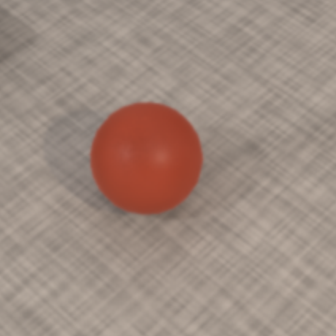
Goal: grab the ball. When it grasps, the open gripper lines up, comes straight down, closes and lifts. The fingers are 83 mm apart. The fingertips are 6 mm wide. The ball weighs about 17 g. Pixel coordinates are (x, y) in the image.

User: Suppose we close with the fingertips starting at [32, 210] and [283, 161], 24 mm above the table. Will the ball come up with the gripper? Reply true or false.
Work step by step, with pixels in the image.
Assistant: Way in: clear.
The fingers overlap it by 9 mm from their tips.
They meet a corner or a slope.
That's too steep for friction to hold.
Answer: false
